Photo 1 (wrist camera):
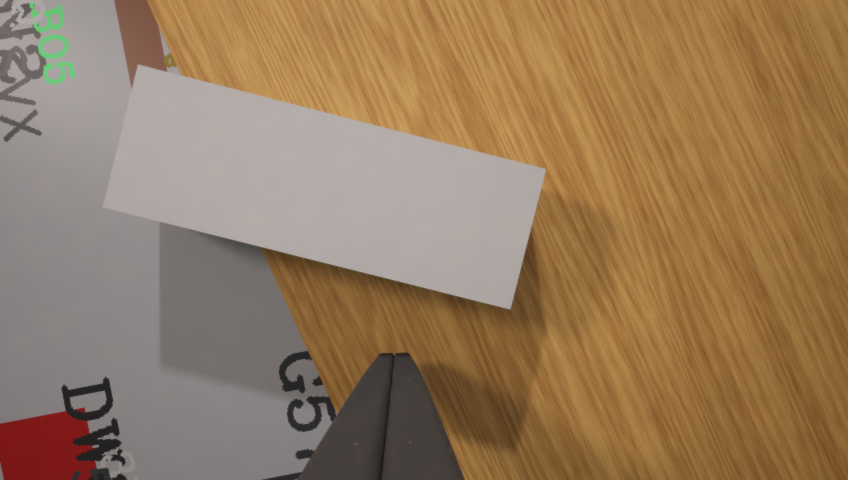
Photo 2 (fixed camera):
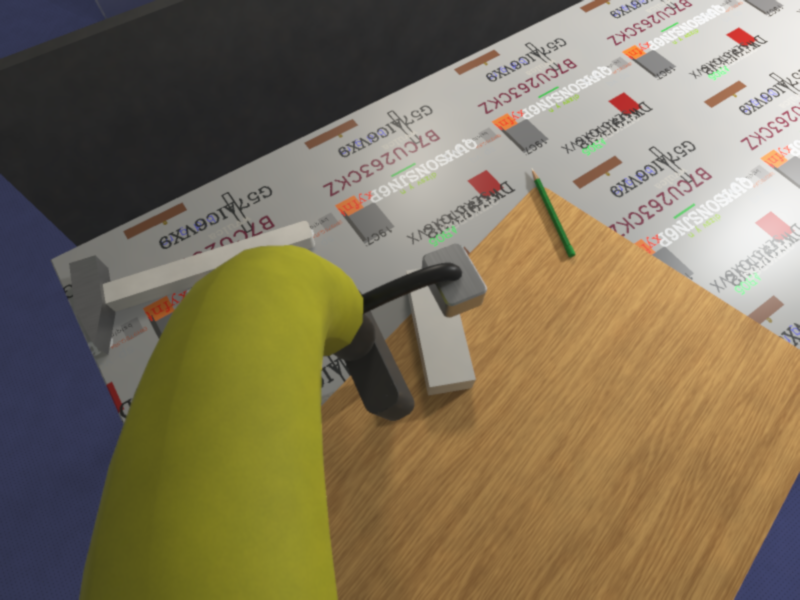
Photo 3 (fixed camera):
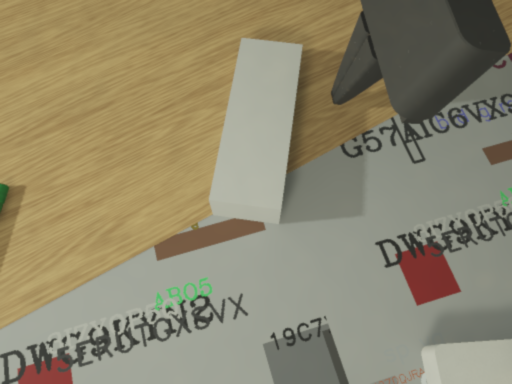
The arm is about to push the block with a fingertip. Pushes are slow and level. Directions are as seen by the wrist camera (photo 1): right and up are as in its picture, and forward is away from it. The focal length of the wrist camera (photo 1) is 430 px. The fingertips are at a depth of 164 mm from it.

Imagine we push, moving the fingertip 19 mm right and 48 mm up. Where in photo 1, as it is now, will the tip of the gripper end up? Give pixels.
[443, 234]

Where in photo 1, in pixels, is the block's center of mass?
[334, 192]

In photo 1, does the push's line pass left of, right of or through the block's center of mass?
Right of it

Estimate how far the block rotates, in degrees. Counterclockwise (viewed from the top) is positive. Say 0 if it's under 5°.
16

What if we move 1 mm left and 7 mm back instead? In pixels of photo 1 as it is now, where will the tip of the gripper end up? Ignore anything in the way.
[390, 366]

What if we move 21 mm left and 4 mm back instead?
[337, 363]
